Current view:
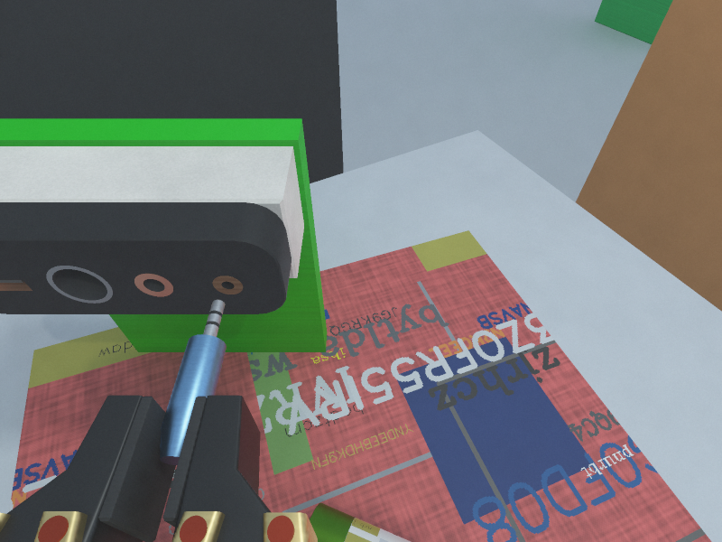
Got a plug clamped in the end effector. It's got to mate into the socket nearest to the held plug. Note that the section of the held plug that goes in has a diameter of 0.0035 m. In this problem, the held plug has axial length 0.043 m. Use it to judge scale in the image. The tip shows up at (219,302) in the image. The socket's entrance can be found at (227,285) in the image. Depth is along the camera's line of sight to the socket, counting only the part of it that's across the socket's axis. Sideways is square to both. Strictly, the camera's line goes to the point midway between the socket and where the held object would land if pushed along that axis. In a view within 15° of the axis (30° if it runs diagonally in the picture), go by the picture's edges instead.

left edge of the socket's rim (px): (221,283)

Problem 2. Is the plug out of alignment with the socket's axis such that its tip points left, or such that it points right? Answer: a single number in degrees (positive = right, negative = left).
0.0

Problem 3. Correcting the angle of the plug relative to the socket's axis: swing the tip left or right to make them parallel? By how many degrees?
0.0°
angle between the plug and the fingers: 0.2°

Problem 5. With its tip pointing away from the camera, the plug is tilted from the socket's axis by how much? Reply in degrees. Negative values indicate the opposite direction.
-0.1

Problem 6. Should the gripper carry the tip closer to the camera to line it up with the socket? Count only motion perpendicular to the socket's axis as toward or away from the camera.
no
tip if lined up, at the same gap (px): (222,305)
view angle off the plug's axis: 55.3°
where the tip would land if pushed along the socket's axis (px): (224,281)
